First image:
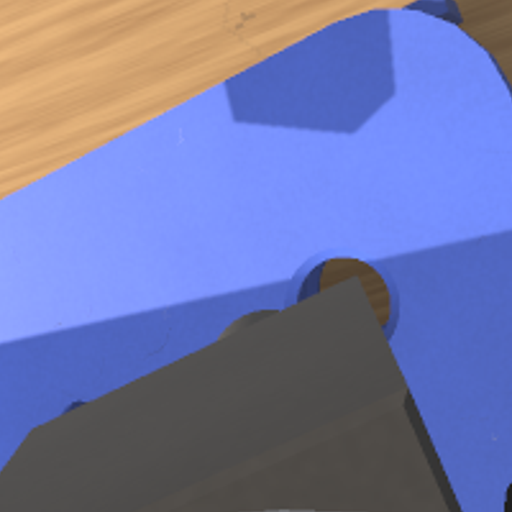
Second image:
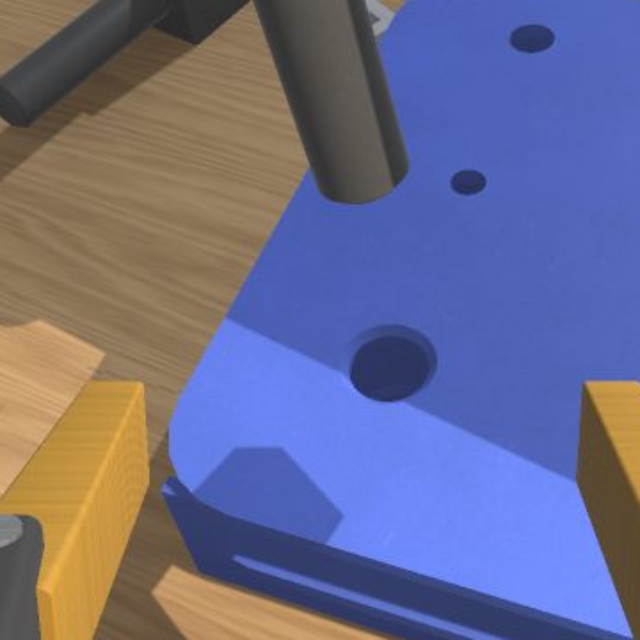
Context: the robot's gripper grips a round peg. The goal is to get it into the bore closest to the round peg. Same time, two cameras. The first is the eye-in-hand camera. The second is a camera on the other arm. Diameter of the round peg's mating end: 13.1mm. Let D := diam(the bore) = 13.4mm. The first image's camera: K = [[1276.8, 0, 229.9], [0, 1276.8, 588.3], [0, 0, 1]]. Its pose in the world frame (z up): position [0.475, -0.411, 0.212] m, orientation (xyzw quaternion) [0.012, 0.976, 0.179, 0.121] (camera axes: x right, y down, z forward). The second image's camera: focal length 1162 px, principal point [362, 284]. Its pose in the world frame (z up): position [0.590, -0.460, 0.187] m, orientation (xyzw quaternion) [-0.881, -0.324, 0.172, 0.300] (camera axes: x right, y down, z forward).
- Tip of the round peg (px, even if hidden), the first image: [269, 367]
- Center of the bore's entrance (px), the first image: [341, 307]
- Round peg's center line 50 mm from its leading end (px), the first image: [266, 504]
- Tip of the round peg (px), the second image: [365, 180]
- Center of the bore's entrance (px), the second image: [388, 363]
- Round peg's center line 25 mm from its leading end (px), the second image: [315, 21]
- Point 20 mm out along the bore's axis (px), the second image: [376, 286]
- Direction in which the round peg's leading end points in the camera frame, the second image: [0.25, 0.73, 0.64]
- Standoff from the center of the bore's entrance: 4.35 cm
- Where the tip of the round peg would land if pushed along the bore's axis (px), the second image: [393, 367]
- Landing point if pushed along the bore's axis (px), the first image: [332, 306]

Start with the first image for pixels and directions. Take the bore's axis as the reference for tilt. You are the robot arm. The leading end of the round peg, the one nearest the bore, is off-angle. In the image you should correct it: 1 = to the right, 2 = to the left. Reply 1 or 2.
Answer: 1

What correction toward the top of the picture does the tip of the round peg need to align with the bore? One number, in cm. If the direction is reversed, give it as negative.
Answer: 0.00

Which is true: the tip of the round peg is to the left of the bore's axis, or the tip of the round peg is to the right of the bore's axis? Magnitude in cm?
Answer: Left, 0.12 cm

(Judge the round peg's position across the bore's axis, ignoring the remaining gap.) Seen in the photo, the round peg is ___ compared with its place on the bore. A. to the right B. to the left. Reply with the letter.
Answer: B

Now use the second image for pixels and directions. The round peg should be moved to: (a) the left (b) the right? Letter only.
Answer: a

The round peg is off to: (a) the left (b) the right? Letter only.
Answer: b
